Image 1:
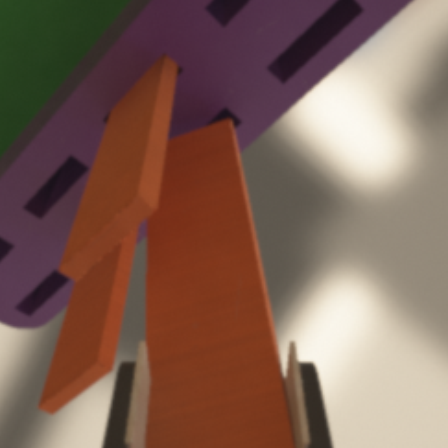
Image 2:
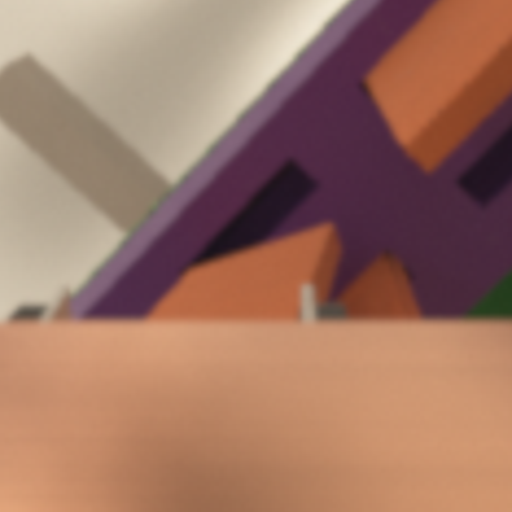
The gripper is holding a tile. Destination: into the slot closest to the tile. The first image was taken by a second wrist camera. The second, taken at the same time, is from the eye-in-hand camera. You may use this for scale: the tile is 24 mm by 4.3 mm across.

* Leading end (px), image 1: (190, 138)
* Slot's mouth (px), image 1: (201, 144)
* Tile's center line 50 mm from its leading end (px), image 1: (203, 275)
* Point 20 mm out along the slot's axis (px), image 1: (199, 184)
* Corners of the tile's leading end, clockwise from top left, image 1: (147, 146), (229, 117), (234, 130), (153, 158)
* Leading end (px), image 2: (265, 259)
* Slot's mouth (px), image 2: (248, 229)
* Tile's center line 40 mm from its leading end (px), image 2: (234, 308)
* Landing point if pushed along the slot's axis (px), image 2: (265, 253)
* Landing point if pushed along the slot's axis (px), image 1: (191, 132)
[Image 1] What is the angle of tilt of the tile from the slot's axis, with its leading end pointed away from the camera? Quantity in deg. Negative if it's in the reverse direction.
-4
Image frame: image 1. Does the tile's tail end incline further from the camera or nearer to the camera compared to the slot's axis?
Further
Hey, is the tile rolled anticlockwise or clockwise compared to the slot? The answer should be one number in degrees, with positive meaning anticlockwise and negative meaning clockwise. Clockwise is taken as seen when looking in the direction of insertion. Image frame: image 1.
-27
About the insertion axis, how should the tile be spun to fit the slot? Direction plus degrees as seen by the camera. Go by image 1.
CCW 27°
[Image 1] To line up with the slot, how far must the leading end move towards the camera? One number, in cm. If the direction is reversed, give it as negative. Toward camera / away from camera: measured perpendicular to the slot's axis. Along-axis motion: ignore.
-0.37
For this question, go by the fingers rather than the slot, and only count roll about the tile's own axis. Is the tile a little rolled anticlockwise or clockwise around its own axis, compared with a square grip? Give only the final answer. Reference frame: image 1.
Anticlockwise
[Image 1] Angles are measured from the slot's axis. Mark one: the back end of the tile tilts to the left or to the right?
right
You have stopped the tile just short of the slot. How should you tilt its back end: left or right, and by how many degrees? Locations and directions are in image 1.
Left, 5°
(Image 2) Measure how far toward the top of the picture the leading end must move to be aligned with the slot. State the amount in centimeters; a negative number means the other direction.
0.40
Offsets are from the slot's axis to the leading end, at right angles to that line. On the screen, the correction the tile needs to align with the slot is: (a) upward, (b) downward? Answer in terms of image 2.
(a) upward
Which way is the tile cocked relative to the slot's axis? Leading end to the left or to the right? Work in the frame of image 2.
Right
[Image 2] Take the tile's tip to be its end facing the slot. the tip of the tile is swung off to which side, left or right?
right
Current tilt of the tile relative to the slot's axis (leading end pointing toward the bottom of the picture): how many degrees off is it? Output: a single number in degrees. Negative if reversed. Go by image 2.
5
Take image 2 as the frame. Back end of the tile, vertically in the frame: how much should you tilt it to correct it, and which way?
5°, down
